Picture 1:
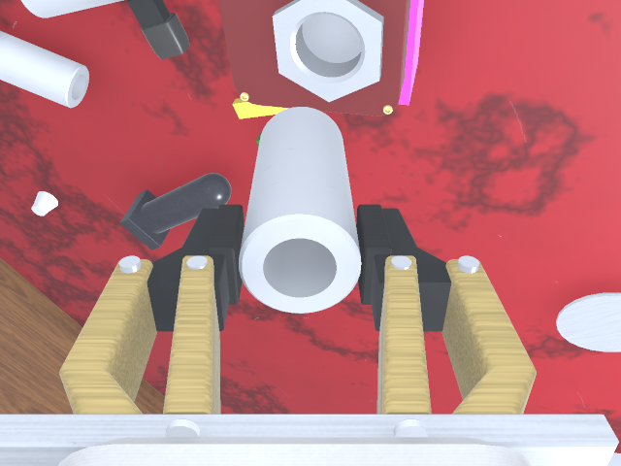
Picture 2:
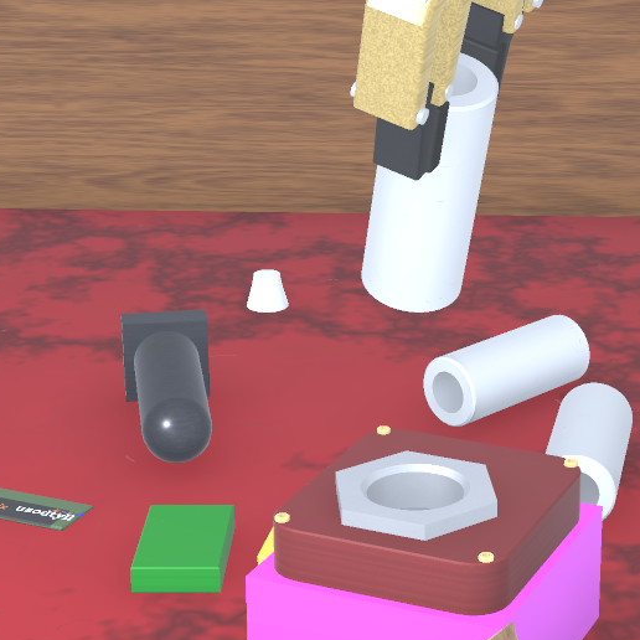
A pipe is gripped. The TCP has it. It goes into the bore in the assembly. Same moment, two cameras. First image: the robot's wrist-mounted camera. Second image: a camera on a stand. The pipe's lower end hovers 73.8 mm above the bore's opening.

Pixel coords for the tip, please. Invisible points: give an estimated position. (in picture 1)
(301, 147)

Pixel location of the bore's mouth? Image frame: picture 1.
(327, 49)

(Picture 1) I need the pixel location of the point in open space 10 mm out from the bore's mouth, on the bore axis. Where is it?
(322, 60)

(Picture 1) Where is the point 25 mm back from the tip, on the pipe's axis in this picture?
(300, 178)

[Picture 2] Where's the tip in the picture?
(411, 279)

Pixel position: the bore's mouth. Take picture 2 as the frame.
(415, 486)

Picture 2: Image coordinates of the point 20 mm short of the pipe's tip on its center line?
(420, 229)

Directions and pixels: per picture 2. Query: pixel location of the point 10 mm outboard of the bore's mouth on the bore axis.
(415, 458)

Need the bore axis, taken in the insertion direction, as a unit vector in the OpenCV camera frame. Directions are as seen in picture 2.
[-0.02, 0.94, 0.35]

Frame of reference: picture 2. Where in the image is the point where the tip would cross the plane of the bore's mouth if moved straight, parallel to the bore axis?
(411, 495)

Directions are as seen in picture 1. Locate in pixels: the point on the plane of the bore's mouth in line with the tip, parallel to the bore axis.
(341, 46)

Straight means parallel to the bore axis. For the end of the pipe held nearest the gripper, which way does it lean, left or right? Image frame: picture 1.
right

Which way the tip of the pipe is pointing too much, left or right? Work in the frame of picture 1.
It points too much to the left.

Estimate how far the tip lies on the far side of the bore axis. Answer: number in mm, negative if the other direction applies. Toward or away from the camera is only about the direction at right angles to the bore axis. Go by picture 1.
-4

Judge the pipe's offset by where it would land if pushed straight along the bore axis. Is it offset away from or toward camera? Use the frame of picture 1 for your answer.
Toward

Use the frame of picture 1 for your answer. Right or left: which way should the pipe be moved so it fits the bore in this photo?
left

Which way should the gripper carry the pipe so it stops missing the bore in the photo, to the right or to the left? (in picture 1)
It should carry it to the left.

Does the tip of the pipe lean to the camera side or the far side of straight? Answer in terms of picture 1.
It leans to the far side, by 20°.

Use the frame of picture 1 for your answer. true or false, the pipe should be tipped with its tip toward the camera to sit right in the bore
true

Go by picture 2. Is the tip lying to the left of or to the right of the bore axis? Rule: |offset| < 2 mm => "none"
none
